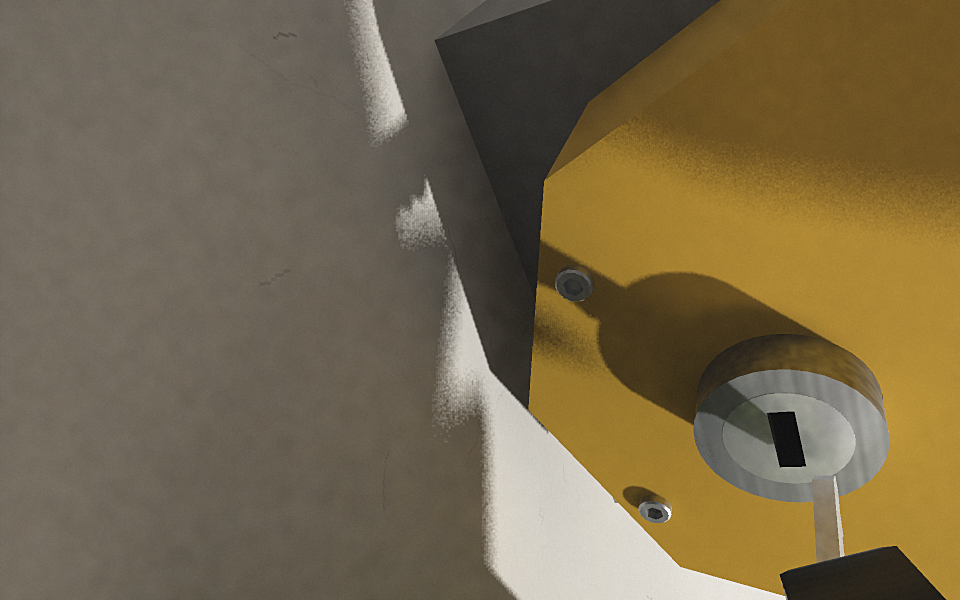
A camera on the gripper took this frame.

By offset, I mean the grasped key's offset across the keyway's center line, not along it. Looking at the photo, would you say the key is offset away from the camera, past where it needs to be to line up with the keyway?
Yes

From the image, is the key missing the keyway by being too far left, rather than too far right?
No
